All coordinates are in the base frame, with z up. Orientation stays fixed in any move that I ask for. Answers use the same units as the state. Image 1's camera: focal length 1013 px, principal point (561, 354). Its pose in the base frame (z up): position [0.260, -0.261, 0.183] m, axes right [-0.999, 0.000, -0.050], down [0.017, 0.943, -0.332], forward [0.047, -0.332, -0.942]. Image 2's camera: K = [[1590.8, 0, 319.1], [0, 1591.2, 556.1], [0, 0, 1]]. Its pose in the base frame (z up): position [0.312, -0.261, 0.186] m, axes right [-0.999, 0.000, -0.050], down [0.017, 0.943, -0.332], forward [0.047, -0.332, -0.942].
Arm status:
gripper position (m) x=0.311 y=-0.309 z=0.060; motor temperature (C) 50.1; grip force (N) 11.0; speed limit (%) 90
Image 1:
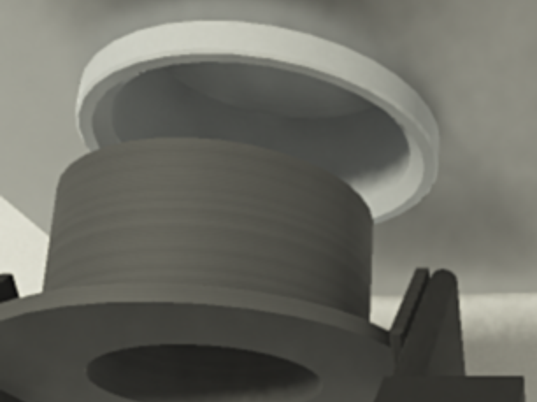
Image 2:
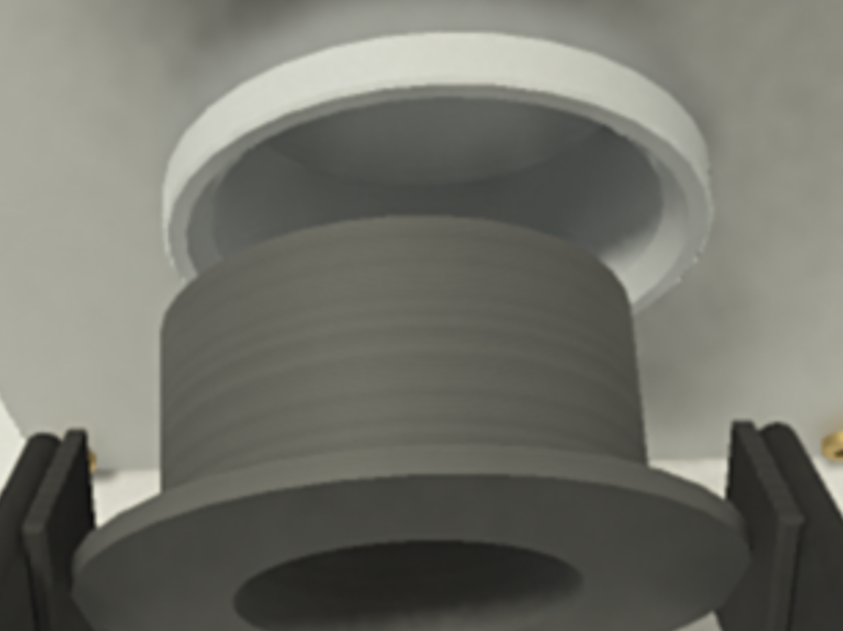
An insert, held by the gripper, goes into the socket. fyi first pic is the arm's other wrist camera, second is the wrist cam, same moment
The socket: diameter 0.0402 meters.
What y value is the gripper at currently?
-0.309

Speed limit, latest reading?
90%

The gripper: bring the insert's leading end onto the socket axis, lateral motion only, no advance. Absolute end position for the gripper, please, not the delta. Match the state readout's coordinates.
x=0.307 y=-0.309 z=0.057

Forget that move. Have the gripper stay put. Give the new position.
x=0.311 y=-0.309 z=0.060
